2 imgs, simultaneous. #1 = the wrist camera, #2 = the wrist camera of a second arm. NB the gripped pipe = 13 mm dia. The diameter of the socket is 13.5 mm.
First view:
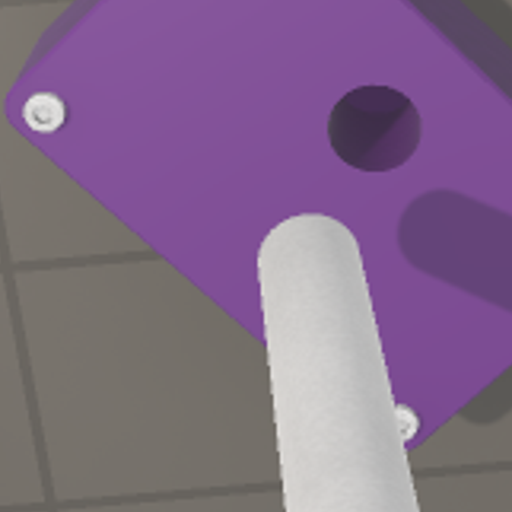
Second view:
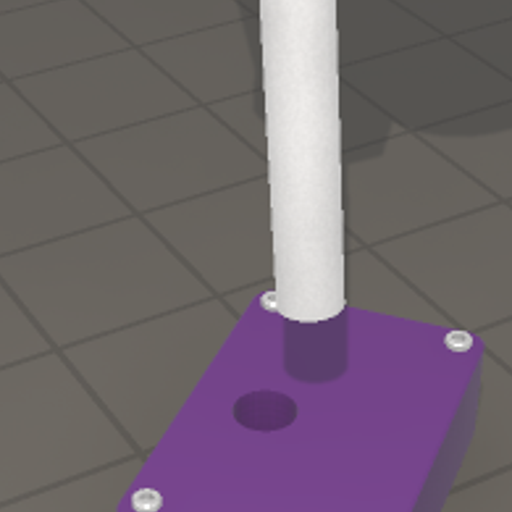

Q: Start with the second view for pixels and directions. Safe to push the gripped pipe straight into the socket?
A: No. Swing the gripped pipe's tail end 3.6° right and 6.6° to the near side, pivoting on its tip. Move the gripped pipe 8.6 mm left and 4.5 mm to the far side. Then push it straight in.
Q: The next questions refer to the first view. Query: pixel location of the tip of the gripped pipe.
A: [309, 260]
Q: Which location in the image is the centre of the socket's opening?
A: [374, 128]
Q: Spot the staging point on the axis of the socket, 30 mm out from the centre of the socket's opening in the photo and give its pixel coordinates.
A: [370, 220]
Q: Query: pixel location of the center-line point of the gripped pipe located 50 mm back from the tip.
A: [346, 477]
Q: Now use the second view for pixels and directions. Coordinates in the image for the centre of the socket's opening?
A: [265, 410]
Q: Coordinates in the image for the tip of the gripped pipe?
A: [310, 304]
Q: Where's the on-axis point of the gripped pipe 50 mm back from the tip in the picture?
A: [299, 51]
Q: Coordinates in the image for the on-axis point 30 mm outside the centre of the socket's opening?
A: [266, 290]
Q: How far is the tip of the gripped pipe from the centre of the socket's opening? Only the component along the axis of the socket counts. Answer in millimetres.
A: 29.9 mm
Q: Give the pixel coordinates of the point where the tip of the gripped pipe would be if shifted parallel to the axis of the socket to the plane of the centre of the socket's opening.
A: [307, 425]
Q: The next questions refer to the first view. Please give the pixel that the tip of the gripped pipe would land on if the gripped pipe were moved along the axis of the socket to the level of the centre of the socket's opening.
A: [320, 165]
